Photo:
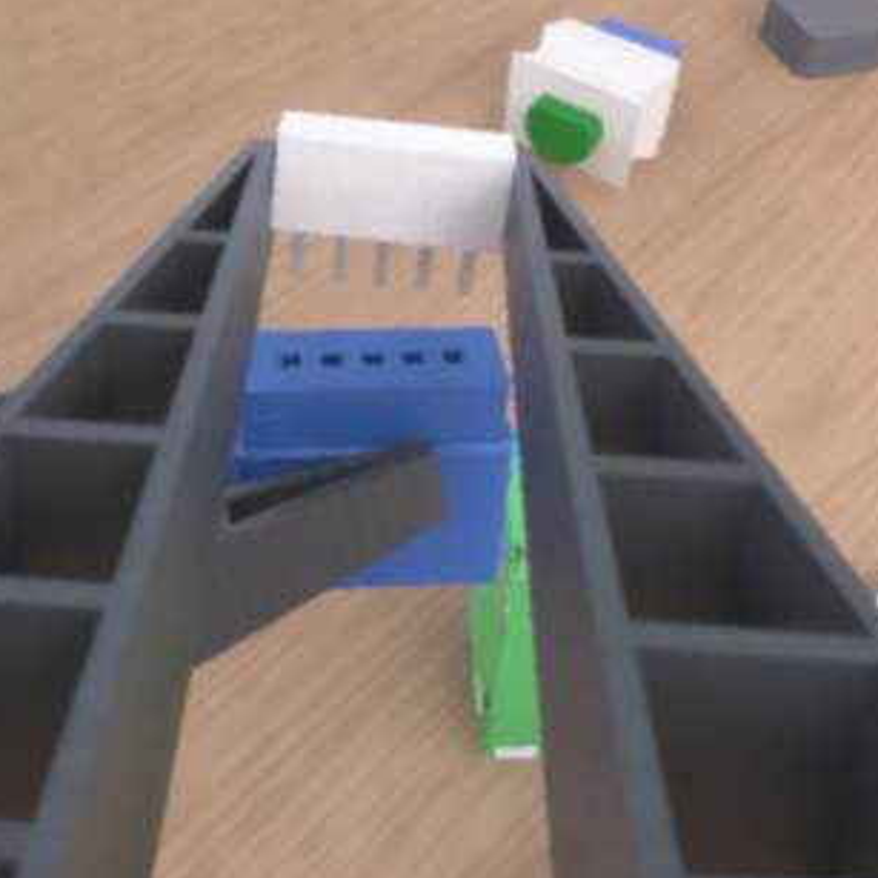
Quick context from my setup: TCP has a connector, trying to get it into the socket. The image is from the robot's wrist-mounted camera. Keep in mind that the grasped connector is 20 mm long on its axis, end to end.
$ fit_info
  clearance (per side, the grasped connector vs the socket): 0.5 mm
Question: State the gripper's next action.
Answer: Swing the connector's rear end 3° left, pivoting on its leading end. Twist it 8° counterclockwise, as seen from its rear end. Then slide it straight in.
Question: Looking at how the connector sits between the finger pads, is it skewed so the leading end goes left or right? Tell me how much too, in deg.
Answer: left, 3°
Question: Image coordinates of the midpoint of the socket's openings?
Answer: (372, 357)
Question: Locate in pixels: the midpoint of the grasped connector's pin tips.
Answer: (379, 281)
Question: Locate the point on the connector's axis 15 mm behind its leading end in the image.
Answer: (392, 172)
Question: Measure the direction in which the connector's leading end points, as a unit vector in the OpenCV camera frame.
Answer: [-0.08, 0.88, 0.47]
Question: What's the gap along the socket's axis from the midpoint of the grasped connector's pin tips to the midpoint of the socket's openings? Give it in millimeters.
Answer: 11.0 mm
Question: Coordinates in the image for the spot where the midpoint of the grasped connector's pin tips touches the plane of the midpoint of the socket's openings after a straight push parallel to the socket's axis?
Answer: (375, 356)
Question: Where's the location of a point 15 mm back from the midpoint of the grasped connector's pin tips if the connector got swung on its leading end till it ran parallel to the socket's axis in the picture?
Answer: (385, 171)
